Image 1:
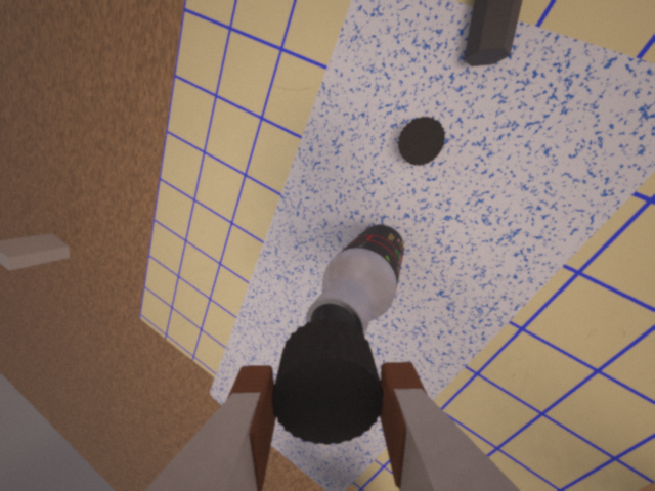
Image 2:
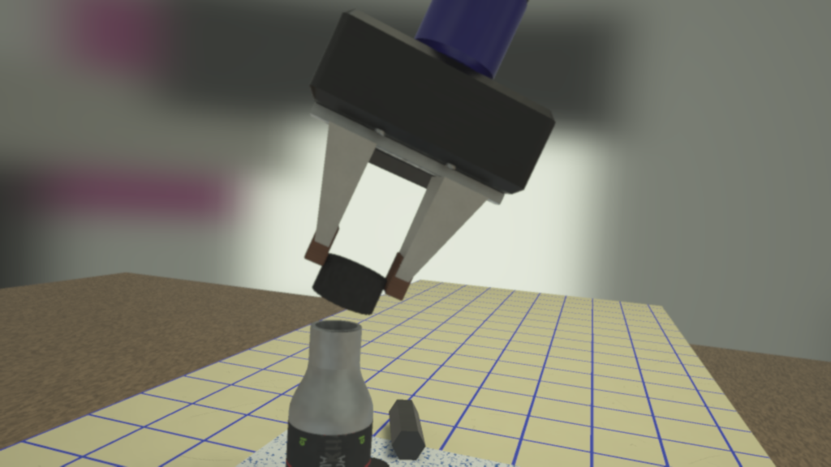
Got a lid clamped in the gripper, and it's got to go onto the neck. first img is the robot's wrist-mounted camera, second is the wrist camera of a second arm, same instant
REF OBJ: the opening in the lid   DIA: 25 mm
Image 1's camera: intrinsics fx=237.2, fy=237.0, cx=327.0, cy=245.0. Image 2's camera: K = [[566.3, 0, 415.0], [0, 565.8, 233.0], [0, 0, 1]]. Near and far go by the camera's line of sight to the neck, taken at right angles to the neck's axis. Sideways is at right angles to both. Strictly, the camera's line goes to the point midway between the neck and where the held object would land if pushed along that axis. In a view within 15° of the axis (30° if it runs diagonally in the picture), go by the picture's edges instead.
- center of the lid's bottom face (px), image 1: [327, 357]
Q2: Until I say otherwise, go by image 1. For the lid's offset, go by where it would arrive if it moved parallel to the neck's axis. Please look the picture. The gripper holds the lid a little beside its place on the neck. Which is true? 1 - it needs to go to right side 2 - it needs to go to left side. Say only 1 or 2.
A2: 2
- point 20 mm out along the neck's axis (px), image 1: [312, 362]
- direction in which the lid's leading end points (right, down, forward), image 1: [-0.02, -0.28, 0.96]
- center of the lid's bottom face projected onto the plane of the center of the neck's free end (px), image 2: [340, 327]
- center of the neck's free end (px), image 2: [336, 325]
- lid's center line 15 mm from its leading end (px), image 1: [327, 397]
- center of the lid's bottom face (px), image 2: [342, 300]
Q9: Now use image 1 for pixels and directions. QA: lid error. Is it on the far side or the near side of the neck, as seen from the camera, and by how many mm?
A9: Far side, 2.4 mm
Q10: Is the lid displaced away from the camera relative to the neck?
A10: Yes
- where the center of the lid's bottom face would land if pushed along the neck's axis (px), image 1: [338, 335]
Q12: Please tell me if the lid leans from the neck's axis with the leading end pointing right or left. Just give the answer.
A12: left
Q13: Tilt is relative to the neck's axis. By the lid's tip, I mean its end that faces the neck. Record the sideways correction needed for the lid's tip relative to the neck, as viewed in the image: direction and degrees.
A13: Right, 20°
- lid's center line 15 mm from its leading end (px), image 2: [355, 270]
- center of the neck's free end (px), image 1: [333, 326]
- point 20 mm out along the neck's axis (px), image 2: [338, 282]
